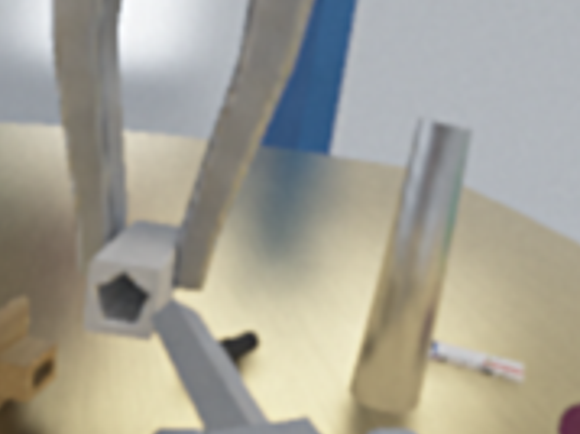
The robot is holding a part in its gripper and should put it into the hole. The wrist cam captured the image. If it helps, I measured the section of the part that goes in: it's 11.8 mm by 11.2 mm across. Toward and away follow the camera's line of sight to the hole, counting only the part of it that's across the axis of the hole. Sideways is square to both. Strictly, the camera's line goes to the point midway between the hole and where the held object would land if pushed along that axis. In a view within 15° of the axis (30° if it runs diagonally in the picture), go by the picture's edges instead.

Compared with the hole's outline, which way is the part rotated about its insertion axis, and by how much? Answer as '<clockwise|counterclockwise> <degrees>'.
counterclockwise 9.6

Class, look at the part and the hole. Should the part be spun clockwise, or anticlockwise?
clockwise

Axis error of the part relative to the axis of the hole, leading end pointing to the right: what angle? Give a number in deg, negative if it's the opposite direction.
-21.3

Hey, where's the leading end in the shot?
(174, 321)

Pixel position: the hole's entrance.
(121, 300)

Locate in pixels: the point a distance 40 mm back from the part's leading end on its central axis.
(222, 407)

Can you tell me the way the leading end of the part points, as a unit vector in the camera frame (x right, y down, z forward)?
[-0.35, -0.46, 0.81]

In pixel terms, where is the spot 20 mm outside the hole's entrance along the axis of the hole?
(103, 325)

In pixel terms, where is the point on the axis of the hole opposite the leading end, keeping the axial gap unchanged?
(112, 313)

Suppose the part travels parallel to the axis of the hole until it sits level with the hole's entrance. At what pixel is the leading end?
(179, 308)
